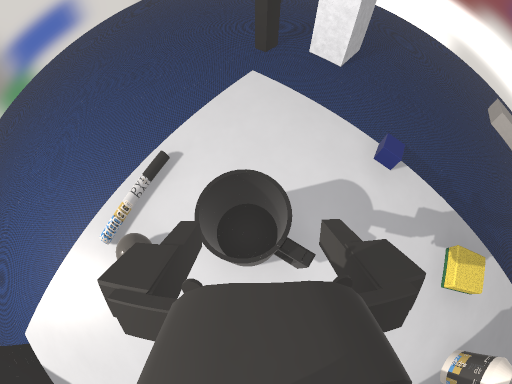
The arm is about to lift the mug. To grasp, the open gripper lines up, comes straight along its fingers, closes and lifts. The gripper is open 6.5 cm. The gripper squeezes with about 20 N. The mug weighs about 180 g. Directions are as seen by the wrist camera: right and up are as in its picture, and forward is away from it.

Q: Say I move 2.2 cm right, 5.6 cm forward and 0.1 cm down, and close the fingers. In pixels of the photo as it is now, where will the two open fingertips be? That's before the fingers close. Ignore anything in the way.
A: [246, 221] and [325, 219]

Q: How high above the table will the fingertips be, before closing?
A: 6.6 cm

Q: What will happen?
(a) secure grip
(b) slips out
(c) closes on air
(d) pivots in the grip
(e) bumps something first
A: a
